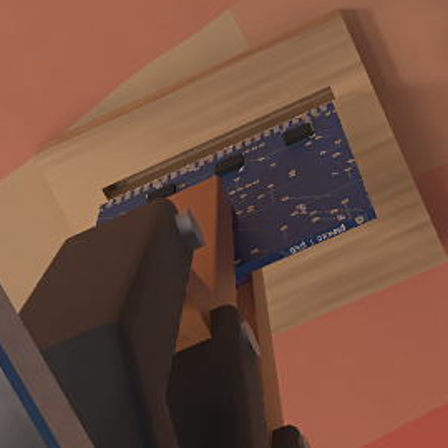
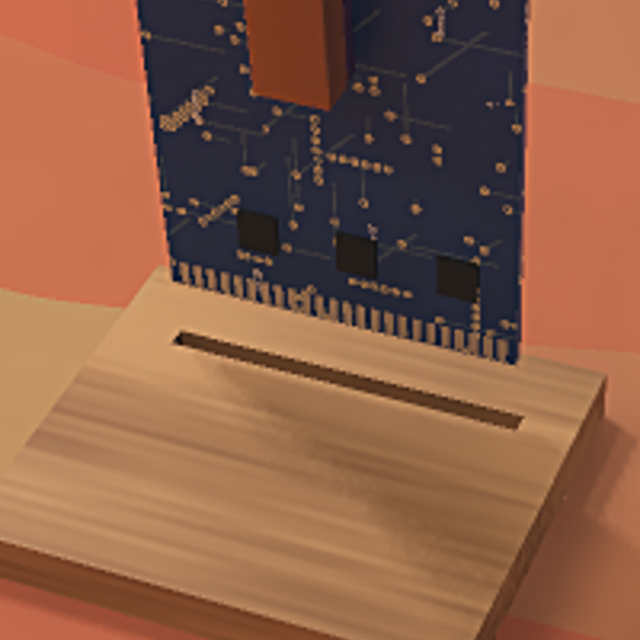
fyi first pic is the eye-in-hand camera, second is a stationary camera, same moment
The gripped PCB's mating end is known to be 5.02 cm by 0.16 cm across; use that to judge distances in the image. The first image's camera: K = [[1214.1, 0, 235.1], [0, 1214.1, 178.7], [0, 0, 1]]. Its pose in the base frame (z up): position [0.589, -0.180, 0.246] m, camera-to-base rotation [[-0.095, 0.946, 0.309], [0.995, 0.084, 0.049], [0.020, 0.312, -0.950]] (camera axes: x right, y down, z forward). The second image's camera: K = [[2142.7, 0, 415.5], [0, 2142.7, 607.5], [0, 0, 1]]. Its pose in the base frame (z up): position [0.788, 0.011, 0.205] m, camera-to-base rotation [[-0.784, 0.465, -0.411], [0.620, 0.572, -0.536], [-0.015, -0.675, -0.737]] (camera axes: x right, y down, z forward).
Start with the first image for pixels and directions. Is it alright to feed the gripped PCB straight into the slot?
Yes. It's lined up and straight, so slide it straight in.
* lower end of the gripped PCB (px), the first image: x=216, y=156
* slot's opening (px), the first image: x=217, y=144
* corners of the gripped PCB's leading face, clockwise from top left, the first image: x=103, y=203, x=329, y=102, x=332, y=109, x=106, y=210
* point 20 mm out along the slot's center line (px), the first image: x=217, y=174
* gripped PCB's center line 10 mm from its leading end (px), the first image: x=217, y=172
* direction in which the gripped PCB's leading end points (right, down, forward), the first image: [-0.02, -0.32, 0.95]
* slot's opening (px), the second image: x=344, y=379
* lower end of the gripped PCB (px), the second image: x=342, y=320
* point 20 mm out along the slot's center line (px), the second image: x=338, y=264
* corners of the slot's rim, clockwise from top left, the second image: x=180, y=330, x=524, y=416, x=516, y=430, x=171, y=343
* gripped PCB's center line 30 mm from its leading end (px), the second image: x=332, y=134
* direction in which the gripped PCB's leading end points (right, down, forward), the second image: [0.02, 0.67, 0.74]
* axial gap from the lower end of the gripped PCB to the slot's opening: 0.010 m
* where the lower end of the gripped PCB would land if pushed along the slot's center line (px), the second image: x=345, y=377
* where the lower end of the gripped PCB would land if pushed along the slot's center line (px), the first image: x=216, y=142
